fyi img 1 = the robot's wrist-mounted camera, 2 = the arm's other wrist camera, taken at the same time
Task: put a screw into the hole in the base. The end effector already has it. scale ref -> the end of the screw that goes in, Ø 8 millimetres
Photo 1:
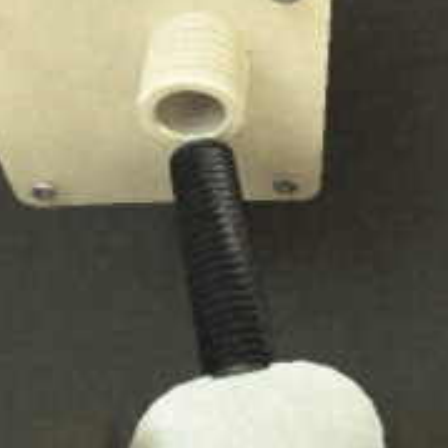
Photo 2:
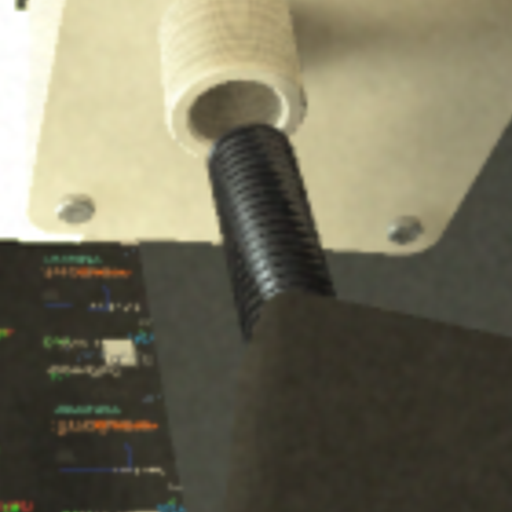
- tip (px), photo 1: [201, 158]
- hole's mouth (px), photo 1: [190, 116]
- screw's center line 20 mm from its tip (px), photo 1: [226, 300]
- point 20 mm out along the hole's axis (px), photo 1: [177, 252]
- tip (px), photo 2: [249, 155]
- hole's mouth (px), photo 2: [237, 116]
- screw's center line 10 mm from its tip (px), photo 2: [267, 225]
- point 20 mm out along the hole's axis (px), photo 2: [262, 286]
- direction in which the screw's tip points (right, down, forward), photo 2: [-0.25, -0.79, 0.57]
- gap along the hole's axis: 6.7 mm
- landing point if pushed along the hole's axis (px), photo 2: [241, 102]
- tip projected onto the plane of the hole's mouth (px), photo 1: [205, 116]
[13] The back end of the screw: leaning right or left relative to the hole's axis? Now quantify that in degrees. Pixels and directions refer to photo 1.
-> 11.3° right
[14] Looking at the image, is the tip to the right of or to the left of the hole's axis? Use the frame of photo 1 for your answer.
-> right
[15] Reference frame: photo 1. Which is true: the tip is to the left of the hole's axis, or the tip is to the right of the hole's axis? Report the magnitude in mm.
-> 1.8 mm right
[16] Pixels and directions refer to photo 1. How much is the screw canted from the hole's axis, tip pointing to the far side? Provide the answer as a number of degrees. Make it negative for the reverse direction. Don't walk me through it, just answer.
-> 2.7
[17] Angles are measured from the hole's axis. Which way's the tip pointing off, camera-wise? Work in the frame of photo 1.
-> Away from the camera.
